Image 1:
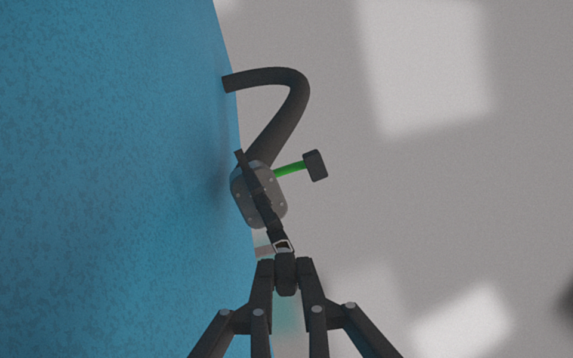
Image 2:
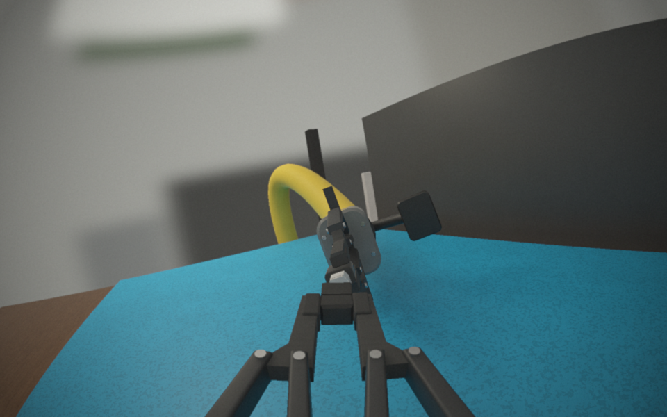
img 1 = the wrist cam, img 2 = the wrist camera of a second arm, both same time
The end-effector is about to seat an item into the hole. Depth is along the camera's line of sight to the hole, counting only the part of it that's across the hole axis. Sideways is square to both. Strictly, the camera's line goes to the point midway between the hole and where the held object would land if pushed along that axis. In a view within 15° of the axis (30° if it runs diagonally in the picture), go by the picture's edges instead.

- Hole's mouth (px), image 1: [283, 248]
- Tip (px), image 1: [284, 255]
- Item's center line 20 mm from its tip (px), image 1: [285, 271]
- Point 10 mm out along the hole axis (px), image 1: [286, 255]
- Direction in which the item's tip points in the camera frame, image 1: [-0.03, -0.23, 0.97]
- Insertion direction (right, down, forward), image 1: [-0.25, -0.21, 0.94]
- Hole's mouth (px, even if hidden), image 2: [336, 291]
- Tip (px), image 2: [339, 284]
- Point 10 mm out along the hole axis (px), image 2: [336, 283]
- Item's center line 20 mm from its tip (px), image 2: [340, 275]
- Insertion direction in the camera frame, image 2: [0.00, 0.25, -0.97]
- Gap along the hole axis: 10.9 mm
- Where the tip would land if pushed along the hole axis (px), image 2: [339, 293]
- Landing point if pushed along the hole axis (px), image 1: [281, 247]
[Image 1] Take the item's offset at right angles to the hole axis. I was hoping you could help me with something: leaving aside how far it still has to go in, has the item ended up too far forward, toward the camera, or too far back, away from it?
forward
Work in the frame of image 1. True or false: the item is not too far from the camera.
True
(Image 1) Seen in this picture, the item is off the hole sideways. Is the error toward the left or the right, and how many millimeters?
Toward the left, 1.4 mm
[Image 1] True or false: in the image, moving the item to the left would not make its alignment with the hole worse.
False
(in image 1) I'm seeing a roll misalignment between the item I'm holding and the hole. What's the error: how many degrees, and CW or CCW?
19.4° CW
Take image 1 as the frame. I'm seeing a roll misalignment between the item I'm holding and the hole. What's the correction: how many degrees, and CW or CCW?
19.4° CCW
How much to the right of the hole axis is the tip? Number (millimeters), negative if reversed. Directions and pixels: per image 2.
+1.5
